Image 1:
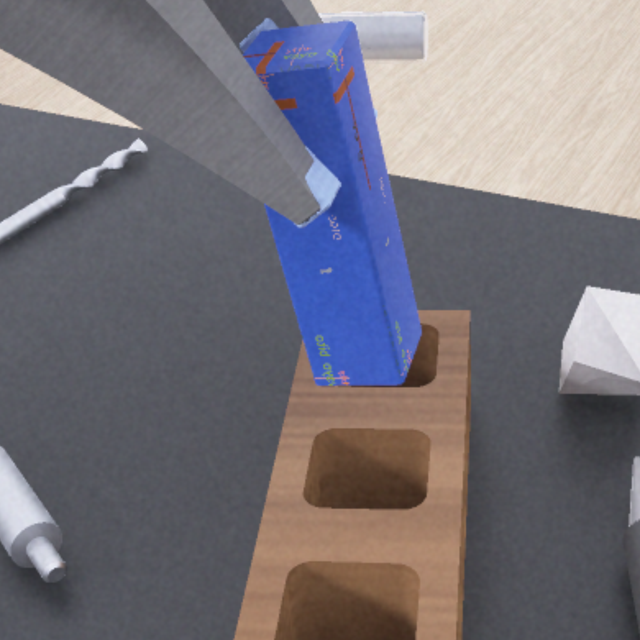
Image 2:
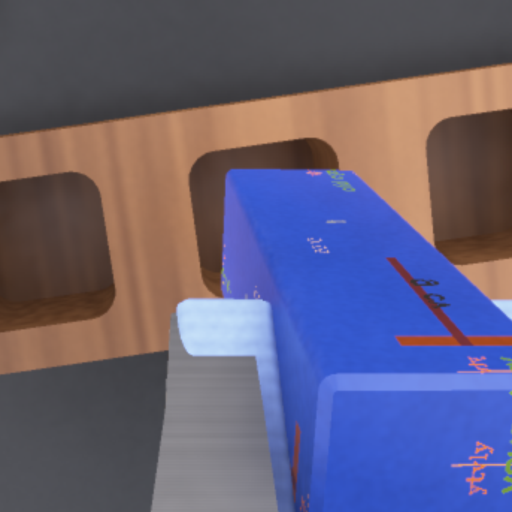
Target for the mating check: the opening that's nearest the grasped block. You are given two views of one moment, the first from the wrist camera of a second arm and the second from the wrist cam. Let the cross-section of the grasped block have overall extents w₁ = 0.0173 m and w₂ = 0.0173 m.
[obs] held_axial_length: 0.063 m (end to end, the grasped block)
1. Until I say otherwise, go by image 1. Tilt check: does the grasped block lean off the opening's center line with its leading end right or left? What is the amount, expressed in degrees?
8.2° right

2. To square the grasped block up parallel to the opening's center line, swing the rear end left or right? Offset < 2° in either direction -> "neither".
right

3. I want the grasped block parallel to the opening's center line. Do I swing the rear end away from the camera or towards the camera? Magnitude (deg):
1.5° towards

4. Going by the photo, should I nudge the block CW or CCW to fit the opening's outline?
Nudge it 9.0° CCW.

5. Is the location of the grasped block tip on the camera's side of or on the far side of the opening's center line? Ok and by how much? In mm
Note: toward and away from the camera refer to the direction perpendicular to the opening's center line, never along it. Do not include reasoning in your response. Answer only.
0.7 mm to the far side

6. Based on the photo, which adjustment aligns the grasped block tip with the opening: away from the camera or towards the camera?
towards

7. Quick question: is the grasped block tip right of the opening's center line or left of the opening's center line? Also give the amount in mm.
2.0 mm right

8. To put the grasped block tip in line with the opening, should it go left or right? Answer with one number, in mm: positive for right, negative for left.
-2.0

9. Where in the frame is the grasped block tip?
(370, 360)

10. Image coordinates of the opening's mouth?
(368, 467)

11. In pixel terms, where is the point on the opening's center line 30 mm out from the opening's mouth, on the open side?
(358, 345)

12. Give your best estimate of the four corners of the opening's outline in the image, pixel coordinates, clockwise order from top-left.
(315, 427), (431, 429), (425, 510), (300, 507)

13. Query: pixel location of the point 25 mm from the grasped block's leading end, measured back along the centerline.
(341, 246)

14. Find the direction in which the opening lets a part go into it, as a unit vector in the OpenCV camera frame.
[0.08, 0.79, 0.61]

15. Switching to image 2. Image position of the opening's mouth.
(269, 219)

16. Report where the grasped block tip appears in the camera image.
(287, 231)

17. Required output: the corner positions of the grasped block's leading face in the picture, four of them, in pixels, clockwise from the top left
(231, 173), (349, 175), (340, 287), (226, 286)

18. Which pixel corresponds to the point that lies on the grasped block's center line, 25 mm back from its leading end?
(325, 297)

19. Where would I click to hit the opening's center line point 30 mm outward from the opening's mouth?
(300, 249)

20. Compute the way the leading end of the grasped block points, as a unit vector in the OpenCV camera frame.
[-0.05, -0.32, 0.95]

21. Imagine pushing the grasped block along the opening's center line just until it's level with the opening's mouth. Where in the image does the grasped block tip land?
(262, 209)

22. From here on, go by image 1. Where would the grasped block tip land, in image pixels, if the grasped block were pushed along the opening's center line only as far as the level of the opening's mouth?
(377, 464)

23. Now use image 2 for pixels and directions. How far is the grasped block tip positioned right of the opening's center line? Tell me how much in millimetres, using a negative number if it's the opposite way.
-1.2

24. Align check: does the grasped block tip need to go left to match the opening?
no
